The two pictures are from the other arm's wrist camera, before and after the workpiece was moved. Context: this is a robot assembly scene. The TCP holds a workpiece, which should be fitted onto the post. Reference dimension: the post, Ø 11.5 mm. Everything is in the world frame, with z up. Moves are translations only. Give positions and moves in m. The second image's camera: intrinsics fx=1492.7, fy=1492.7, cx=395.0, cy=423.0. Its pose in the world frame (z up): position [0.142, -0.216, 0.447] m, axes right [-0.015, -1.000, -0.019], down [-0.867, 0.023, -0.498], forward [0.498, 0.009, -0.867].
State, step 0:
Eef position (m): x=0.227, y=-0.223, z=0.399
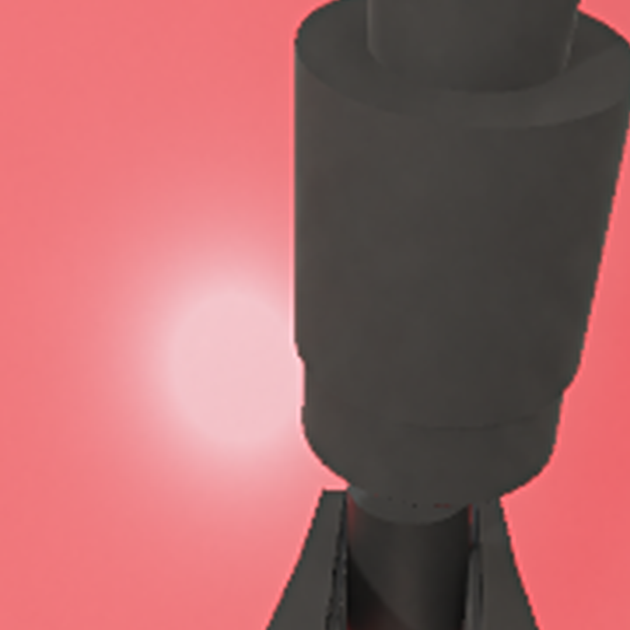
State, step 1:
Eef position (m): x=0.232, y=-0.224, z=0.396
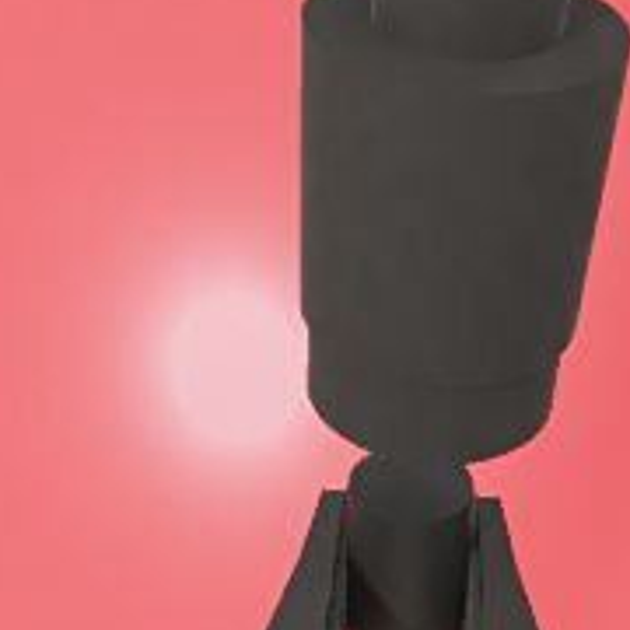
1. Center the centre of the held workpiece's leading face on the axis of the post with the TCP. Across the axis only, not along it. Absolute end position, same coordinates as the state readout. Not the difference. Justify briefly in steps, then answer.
Now at x=0.232, y=-0.224, z=0.396
Move by x=-0.002, y=0.001, z=0.001
x: 0.232 - 0.002 = 0.230
y: -0.224 + 0.001 = -0.223
z: 0.396 + 0.001 = 0.397
Final answer: x=0.230, y=-0.223, z=0.397
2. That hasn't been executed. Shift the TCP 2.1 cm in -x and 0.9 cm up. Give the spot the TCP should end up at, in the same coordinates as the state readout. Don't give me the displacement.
x=0.211, y=-0.224, z=0.405
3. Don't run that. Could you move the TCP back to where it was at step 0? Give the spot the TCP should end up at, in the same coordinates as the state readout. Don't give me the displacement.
x=0.227, y=-0.223, z=0.399
